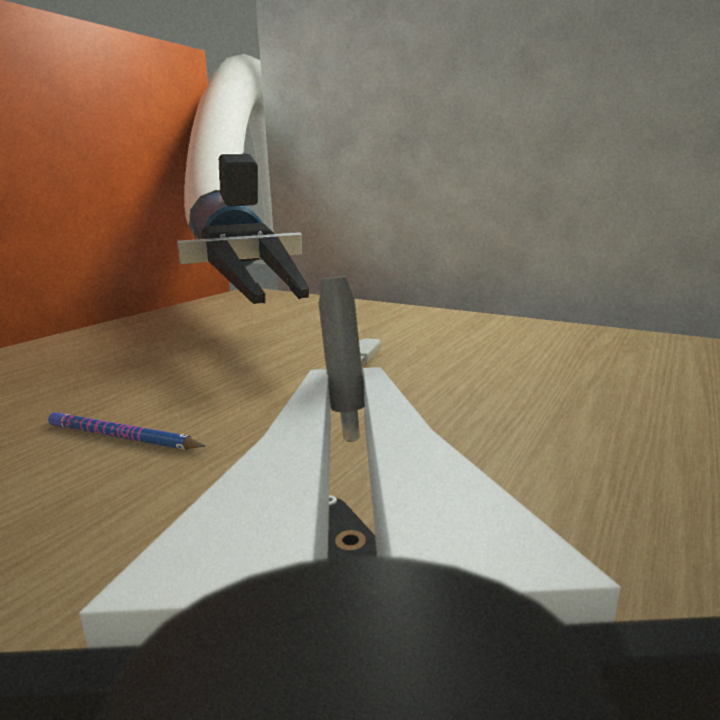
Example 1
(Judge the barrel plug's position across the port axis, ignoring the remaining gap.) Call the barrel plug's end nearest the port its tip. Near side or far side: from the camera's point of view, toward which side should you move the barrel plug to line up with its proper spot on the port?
Far side

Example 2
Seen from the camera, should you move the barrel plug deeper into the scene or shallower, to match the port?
Deeper

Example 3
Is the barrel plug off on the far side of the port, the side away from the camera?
No

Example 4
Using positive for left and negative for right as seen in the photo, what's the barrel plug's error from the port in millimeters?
-1.6 mm

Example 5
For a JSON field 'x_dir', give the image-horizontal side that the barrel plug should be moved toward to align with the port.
left

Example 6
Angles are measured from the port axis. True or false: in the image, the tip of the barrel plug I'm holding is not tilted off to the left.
True

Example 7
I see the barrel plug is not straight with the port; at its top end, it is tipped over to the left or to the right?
It is tipped to the left.

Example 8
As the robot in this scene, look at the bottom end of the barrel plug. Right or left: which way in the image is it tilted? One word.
right

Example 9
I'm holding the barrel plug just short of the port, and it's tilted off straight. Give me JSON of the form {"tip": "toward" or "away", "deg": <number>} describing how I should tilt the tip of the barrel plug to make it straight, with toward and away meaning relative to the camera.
{"tip": "away", "deg": 6.3}

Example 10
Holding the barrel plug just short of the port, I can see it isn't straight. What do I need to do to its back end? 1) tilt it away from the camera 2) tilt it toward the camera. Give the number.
2

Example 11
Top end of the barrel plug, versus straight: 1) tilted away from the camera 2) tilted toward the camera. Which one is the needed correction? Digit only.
2
